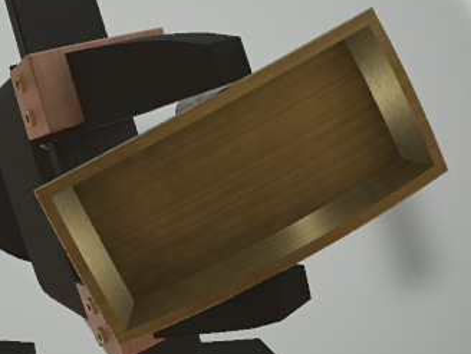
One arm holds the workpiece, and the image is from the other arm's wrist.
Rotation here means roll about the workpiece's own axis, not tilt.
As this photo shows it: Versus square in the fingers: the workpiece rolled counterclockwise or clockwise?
Counterclockwise

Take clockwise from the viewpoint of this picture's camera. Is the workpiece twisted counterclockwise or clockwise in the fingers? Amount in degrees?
Counterclockwise, 11°
